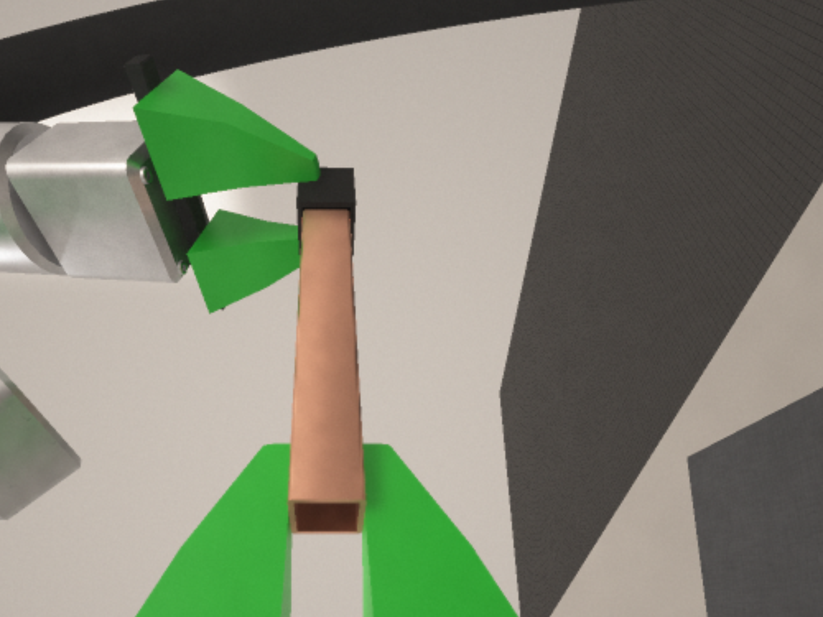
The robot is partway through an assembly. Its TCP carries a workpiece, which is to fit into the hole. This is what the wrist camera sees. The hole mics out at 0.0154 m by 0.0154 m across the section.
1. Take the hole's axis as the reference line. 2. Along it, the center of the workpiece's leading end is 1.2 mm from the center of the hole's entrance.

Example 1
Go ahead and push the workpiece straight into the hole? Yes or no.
Yes. It's lined up and straight, so slide it straight in.
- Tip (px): x=326, y=231
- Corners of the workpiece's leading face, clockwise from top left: x=302, y=209, x=349, y=210, x=348, y=252, x=304, y=252
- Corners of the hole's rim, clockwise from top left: x=302, y=207, x=350, y=207, x=348, y=250, x=303, y=250
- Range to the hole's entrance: 17.4 cm
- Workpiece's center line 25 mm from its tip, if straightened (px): x=326, y=278
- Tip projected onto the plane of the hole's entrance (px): x=326, y=229
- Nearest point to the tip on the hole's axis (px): x=326, y=231
